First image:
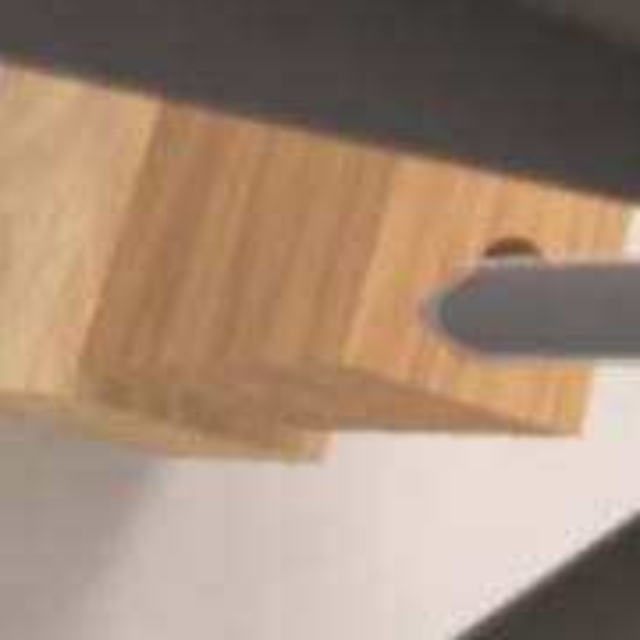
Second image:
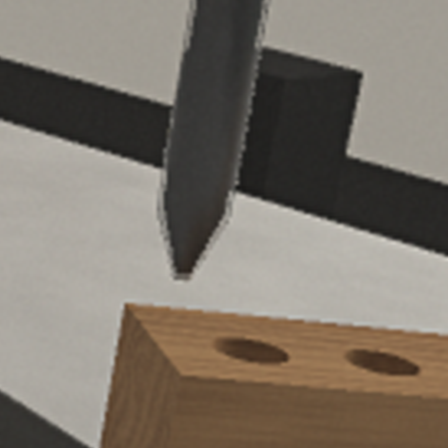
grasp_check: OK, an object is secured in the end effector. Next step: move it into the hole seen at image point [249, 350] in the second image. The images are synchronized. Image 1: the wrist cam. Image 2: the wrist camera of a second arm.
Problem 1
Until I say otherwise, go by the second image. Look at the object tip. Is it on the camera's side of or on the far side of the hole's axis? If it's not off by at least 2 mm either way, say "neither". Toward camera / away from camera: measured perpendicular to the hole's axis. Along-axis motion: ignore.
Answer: far side
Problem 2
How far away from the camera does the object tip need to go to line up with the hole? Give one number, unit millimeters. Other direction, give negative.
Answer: -10
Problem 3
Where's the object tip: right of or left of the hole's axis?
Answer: left
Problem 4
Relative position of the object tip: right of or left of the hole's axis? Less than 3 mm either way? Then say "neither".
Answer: left
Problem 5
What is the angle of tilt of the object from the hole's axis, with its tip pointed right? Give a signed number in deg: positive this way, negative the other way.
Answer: 1
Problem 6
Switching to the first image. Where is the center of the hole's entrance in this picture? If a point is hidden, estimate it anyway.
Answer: [514, 287]
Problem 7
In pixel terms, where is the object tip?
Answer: [426, 313]
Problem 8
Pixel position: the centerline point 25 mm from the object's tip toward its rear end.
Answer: [596, 310]
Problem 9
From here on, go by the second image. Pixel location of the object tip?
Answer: [181, 278]
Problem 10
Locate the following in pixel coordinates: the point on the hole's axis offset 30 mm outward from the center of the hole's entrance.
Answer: [296, 119]
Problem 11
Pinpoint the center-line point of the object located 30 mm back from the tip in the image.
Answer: [221, 50]
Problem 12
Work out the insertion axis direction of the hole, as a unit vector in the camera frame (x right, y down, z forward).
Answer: [-0.16, 0.91, 0.38]
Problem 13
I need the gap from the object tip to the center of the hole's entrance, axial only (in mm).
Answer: 5 mm
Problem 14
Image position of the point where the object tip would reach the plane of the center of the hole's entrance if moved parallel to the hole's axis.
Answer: [174, 315]
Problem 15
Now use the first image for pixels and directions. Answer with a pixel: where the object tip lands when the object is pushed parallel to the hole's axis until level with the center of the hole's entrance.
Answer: [394, 314]
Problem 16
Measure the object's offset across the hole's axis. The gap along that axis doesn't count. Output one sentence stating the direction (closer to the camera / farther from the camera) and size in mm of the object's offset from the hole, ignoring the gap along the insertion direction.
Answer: The object is 14 mm closer to the camera.
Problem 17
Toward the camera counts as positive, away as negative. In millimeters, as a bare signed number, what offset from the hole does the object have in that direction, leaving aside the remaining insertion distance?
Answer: 14
